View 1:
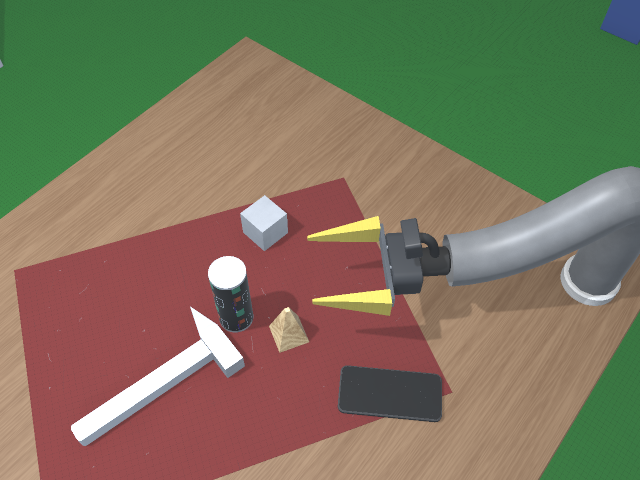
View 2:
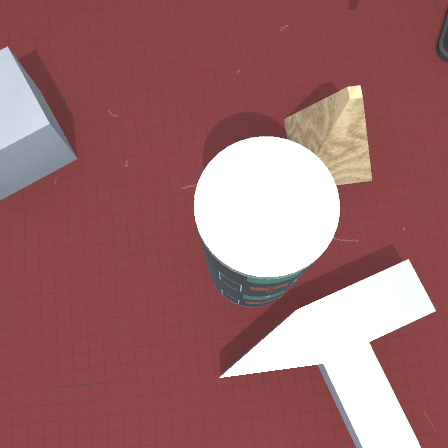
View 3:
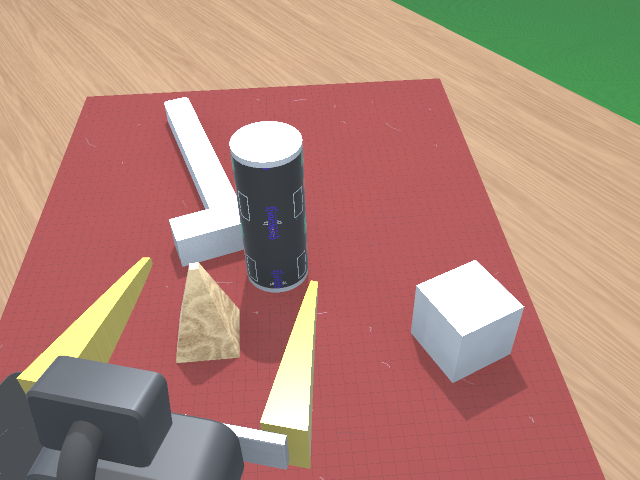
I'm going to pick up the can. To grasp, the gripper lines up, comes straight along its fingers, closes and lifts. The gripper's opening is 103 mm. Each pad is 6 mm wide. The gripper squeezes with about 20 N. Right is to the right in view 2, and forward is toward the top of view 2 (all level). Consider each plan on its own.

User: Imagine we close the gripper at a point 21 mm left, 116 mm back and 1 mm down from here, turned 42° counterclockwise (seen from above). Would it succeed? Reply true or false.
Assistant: true

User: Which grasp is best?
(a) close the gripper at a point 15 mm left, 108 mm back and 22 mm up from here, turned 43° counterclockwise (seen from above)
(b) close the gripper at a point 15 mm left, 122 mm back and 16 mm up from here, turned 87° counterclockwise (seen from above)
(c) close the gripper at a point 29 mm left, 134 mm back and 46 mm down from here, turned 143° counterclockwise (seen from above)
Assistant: (b)

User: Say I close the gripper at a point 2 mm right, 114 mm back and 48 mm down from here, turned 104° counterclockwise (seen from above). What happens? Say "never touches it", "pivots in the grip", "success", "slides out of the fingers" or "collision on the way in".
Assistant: collision on the way in

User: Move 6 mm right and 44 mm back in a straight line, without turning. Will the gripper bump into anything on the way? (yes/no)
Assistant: no

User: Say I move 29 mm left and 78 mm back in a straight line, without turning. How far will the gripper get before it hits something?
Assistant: All the way
